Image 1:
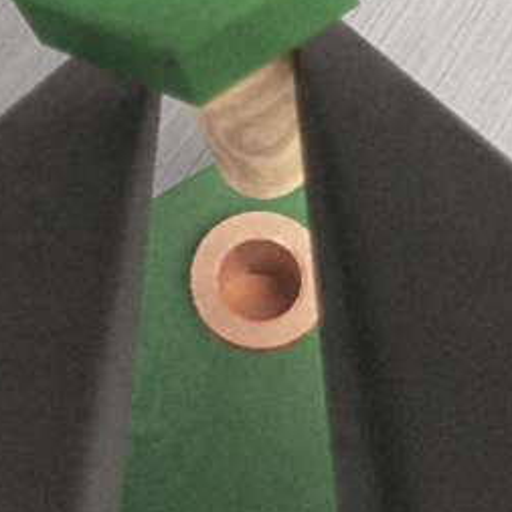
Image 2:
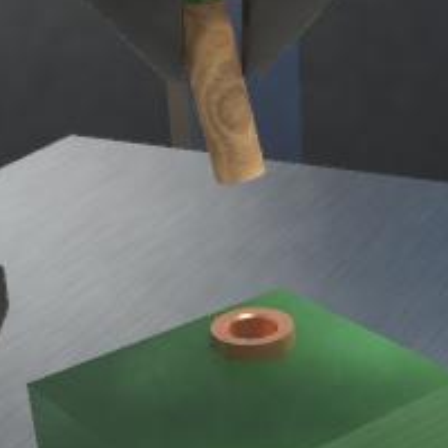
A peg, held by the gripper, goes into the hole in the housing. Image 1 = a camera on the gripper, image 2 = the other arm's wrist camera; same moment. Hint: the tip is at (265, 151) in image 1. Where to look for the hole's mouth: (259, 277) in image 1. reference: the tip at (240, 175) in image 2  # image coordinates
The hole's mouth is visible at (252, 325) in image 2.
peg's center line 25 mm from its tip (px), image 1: (224, 31)
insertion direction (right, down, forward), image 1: [0.00, 0.43, 0.90]
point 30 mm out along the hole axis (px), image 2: (244, 192)
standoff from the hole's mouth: 32 mm
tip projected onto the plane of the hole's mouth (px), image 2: (249, 314)
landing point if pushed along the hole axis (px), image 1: (258, 237)
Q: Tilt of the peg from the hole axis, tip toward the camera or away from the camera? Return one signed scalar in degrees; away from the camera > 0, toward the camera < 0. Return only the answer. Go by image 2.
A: -3
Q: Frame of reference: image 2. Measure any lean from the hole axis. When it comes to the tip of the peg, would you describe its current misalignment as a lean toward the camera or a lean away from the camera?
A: Toward
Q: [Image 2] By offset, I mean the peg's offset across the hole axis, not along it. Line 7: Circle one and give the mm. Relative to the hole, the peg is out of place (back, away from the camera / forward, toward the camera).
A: Back, away from the camera, 5 mm
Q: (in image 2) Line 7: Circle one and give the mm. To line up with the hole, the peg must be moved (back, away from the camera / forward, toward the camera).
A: Forward, toward the camera, 5 mm
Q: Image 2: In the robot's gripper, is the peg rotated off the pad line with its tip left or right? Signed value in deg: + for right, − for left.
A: 10
